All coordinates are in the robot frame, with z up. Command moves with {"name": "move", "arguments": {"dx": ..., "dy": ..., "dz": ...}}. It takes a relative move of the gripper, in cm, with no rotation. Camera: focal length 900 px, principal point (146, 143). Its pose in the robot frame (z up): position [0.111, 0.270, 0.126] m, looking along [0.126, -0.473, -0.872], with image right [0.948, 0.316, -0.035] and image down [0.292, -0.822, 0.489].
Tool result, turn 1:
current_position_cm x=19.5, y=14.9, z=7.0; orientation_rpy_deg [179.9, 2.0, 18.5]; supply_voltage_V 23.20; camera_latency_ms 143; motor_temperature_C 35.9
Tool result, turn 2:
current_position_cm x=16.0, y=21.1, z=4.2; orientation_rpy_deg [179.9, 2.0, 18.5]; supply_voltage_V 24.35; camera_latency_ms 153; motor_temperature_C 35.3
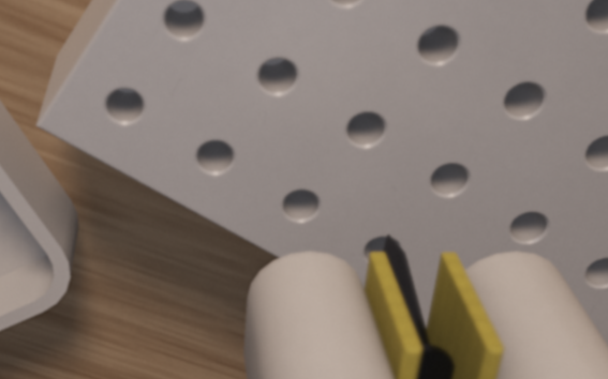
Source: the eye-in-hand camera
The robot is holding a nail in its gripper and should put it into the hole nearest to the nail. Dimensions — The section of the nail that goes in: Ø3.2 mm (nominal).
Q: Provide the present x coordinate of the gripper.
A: 16.0 cm

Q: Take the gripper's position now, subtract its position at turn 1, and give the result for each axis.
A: x=-3.5, y=6.2, z=-2.8

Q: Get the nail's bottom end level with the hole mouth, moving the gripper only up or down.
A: {"name": "move", "arguments": {"dx": 0.0, "dy": 0.0, "dz": -0.2}}
